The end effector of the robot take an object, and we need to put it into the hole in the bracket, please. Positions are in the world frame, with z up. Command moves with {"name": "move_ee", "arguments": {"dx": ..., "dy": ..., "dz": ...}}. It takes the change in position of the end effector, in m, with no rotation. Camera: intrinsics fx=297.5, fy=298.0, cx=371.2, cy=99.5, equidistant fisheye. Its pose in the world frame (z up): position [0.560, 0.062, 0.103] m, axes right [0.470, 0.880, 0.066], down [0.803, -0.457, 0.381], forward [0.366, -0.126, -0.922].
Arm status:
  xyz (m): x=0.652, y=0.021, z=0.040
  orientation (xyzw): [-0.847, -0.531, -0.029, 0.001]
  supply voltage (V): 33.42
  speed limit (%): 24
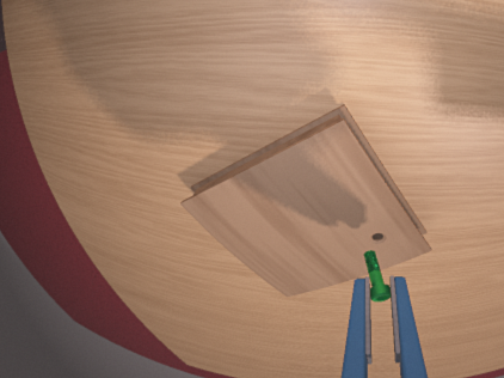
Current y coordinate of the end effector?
0.021

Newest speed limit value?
24%
